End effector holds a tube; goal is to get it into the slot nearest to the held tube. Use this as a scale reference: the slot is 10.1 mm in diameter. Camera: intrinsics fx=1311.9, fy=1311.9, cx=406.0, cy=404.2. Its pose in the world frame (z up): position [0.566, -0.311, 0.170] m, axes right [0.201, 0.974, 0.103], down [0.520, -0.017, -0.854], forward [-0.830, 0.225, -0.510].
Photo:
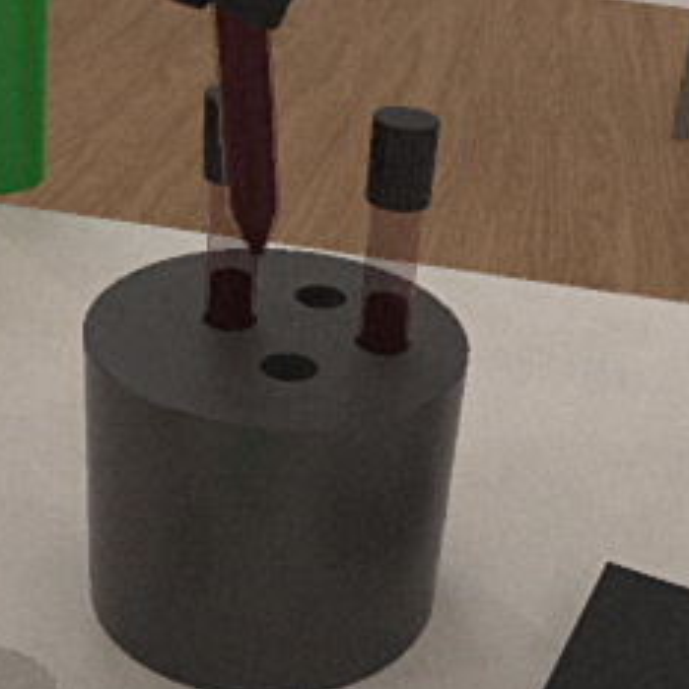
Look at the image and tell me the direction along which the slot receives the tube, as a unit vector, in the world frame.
[0.00, 0.00, -1.00]
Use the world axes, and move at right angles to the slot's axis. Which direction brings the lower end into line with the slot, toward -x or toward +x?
+x
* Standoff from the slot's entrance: 18.7 mm
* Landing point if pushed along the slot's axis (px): [252, 356]
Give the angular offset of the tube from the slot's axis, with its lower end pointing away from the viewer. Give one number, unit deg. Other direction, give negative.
-3
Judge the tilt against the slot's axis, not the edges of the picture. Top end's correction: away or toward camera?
toward
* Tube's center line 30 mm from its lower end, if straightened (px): [265, 81]
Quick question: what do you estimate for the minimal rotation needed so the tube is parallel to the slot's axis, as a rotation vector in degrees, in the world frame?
[-6, 4, 0]
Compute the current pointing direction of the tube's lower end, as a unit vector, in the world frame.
[0.07, 0.10, -0.99]
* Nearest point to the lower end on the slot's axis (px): [296, 268]
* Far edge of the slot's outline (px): [290, 352]
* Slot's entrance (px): [289, 366]
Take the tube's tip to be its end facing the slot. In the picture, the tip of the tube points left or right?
right
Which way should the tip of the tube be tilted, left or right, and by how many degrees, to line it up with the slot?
Left, 6 degrees
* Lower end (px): [256, 257]
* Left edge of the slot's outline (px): [260, 365]
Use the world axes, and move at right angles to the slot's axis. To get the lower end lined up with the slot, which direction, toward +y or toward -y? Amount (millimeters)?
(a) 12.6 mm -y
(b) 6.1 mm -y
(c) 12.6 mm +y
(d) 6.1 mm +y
d
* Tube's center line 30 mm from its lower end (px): [245, 77]
